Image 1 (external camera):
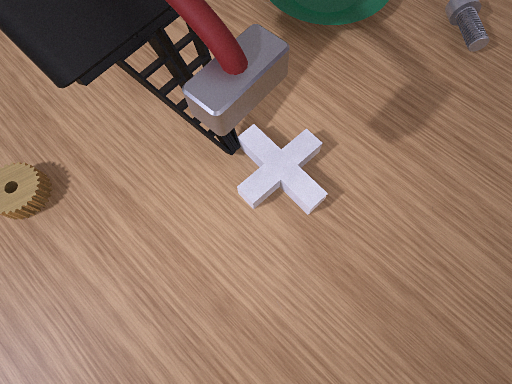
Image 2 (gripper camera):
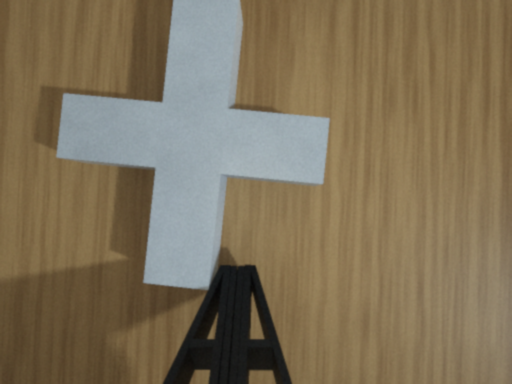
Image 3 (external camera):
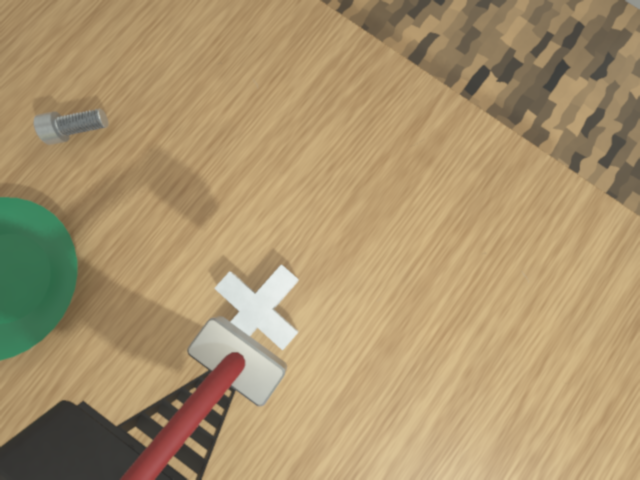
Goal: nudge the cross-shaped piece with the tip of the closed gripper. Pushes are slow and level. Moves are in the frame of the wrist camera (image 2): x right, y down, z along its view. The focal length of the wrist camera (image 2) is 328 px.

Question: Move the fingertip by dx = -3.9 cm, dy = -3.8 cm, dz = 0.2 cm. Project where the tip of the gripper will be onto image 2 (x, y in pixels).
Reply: (131, 168)

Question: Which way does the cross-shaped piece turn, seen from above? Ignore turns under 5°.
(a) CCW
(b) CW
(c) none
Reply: b

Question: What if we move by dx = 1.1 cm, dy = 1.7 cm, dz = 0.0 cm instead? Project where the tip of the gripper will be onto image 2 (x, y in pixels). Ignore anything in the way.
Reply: (269, 322)
